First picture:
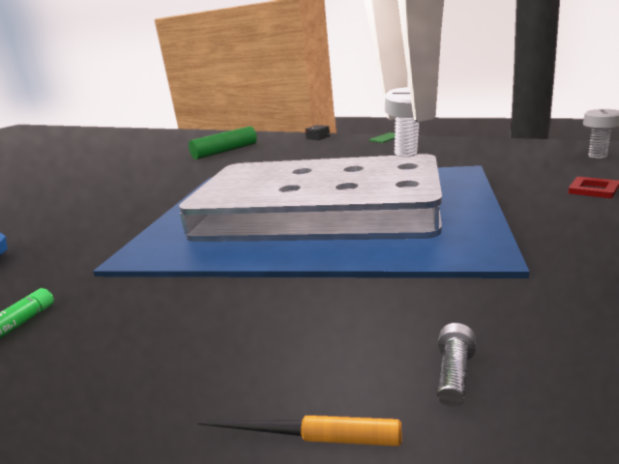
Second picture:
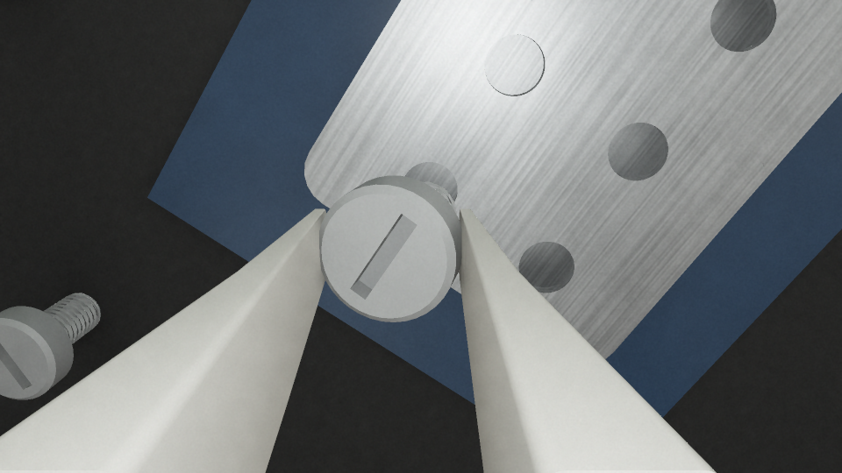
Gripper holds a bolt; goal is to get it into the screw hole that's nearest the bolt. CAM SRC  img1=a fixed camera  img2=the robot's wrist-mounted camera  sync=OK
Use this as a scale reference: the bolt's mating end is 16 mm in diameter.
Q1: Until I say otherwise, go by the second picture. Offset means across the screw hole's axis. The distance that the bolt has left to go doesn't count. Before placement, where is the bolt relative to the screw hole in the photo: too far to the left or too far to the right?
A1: It's too far to the right.
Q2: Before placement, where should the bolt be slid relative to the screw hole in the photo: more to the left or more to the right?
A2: It should be slid more to the left.
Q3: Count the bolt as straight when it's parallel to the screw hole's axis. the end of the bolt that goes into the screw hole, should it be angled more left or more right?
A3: left
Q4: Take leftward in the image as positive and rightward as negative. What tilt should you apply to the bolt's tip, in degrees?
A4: 8.6°
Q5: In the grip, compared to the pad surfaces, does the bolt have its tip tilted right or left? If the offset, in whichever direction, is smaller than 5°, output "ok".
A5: right
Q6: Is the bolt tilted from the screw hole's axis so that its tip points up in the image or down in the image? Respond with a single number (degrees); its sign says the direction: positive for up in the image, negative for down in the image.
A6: -0.8
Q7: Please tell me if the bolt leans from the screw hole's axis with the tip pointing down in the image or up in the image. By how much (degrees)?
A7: down, 0.8°
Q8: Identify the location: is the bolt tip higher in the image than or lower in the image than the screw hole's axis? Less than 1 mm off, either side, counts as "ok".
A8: ok
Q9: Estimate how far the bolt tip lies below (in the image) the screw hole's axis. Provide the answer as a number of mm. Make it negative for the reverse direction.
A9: 0
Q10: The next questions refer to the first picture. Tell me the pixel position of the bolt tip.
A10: (405, 153)
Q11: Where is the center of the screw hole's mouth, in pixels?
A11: (407, 184)
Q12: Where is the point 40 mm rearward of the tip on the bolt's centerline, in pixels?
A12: (408, 95)
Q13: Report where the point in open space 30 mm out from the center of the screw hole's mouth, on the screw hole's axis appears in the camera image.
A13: (406, 142)
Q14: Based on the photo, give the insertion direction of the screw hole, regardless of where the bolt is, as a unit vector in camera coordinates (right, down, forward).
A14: [0.10, 0.91, 0.39]
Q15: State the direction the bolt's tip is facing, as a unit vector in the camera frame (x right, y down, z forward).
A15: [0.06, 0.85, 0.52]
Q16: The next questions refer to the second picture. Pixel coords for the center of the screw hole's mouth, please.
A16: (429, 189)
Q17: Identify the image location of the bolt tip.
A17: (427, 209)
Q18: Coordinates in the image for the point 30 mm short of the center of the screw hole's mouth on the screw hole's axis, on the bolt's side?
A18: (420, 216)
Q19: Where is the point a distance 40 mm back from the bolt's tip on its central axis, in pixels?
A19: (384, 255)
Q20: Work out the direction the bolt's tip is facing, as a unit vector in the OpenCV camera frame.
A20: [0.23, -0.28, 0.93]
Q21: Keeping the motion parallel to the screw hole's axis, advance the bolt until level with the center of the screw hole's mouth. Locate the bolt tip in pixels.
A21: (433, 190)
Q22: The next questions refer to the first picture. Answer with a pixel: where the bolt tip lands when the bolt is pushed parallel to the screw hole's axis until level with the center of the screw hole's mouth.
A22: (406, 183)
